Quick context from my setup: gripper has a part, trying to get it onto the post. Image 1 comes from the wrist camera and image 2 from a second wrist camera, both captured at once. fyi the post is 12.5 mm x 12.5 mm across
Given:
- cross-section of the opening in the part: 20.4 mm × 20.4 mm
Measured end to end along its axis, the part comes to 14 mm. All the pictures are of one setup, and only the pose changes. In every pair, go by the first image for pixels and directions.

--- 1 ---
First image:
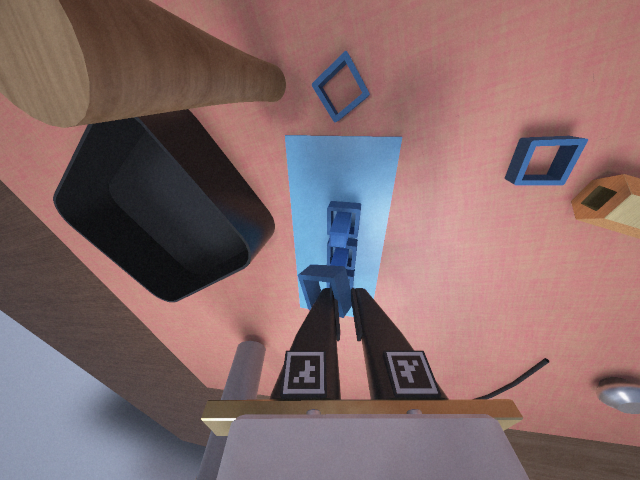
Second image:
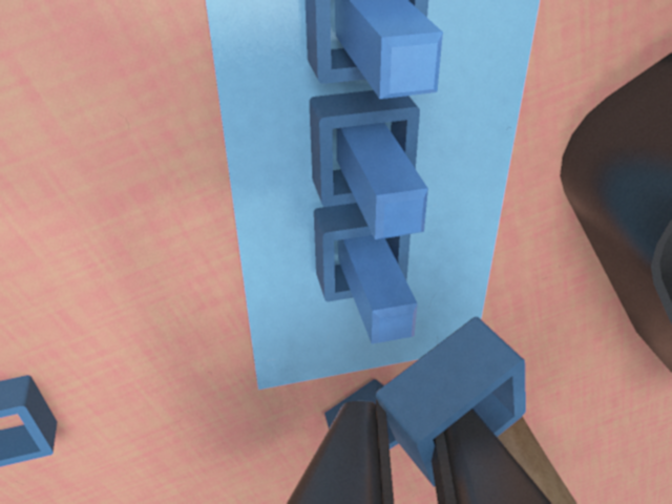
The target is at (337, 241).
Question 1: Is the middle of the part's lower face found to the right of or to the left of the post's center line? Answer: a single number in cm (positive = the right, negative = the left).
0.4

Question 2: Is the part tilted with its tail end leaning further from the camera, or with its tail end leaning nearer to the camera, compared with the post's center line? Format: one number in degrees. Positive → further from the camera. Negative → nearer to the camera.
-1

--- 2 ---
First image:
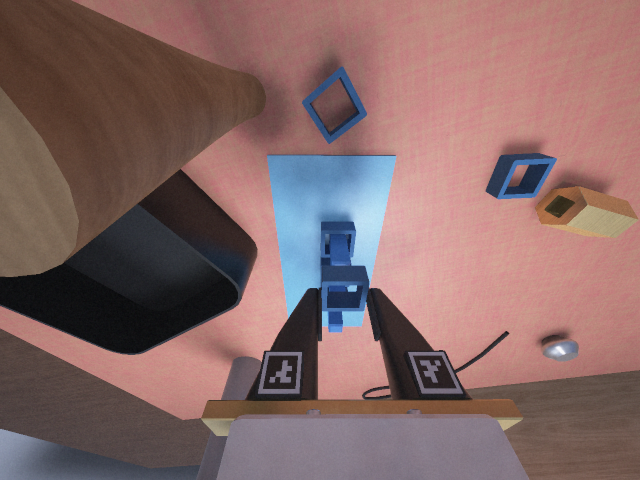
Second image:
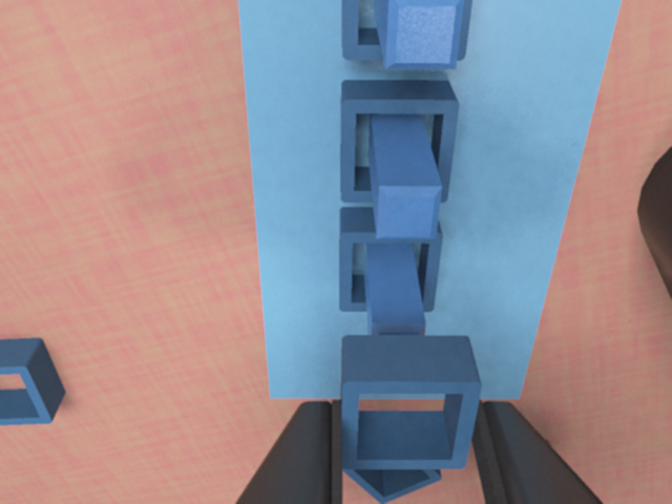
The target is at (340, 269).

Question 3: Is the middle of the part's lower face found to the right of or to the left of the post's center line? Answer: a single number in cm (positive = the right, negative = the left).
0.0

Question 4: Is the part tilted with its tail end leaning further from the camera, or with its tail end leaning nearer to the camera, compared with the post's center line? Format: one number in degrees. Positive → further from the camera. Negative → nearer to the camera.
0

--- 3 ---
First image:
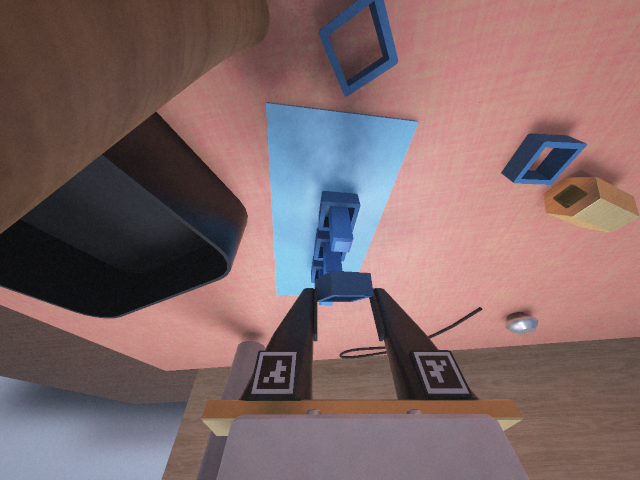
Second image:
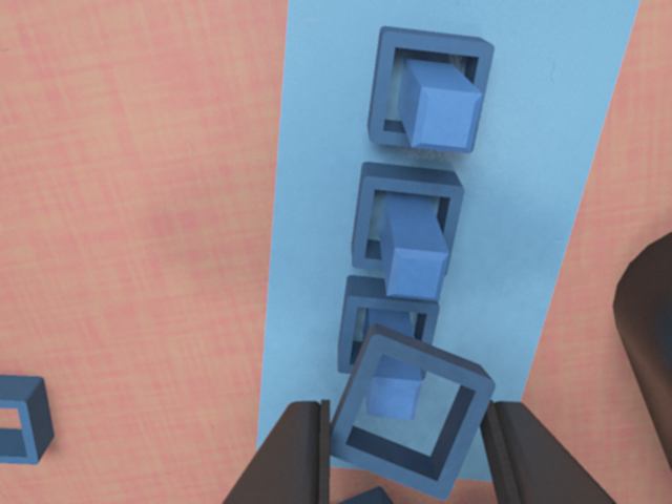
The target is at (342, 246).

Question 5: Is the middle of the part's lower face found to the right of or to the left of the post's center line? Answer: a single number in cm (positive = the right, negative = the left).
-0.3

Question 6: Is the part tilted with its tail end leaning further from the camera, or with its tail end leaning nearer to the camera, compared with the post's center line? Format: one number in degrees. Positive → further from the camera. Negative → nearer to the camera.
22

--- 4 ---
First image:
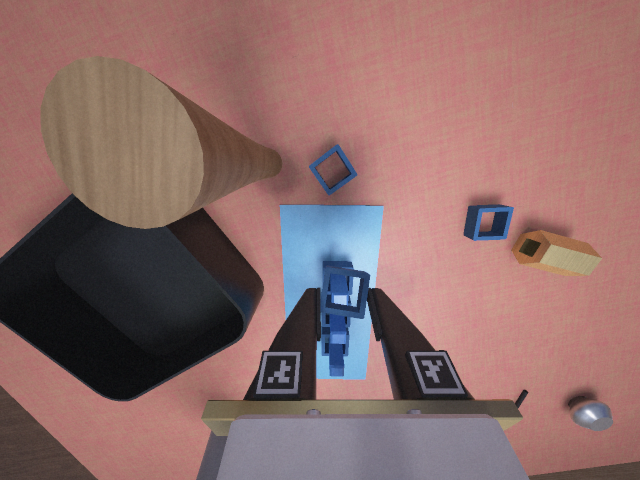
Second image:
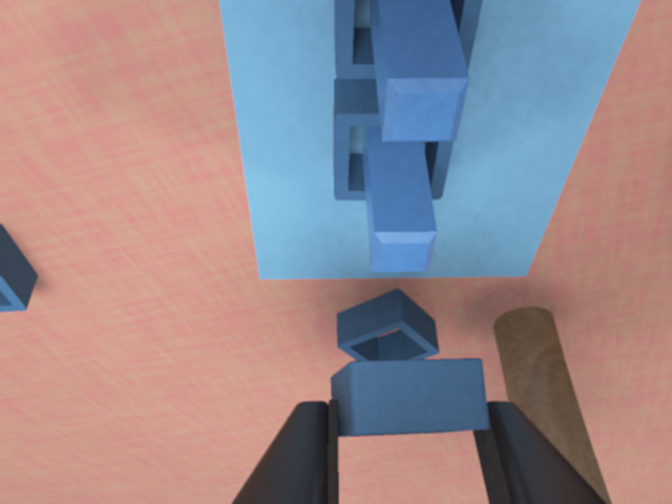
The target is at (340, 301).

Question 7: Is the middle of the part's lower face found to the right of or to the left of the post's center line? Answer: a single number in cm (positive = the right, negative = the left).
0.3

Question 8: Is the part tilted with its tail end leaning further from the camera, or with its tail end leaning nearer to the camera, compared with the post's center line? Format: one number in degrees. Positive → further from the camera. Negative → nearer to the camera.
-21
